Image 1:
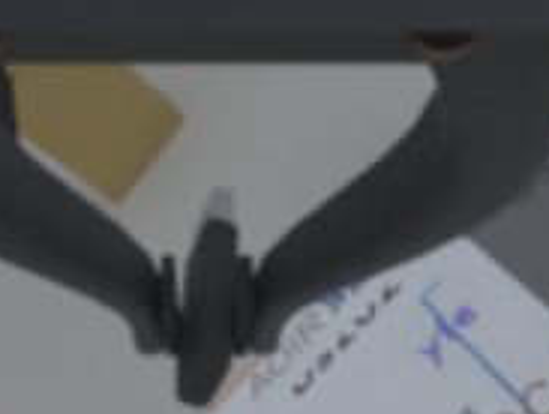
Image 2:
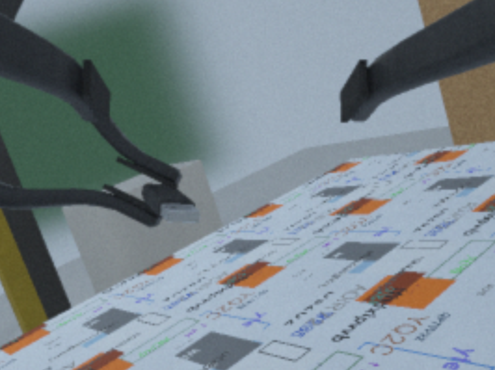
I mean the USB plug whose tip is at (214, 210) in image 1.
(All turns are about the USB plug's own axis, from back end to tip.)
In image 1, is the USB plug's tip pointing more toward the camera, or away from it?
away
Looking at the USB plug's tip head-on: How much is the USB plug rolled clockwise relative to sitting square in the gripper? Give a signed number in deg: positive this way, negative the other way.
-21
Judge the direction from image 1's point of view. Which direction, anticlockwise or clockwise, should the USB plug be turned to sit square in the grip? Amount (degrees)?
anticlockwise, 21 deg
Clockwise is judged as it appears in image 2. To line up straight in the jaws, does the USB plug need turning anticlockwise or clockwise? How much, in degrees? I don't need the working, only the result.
clockwise, 21 deg
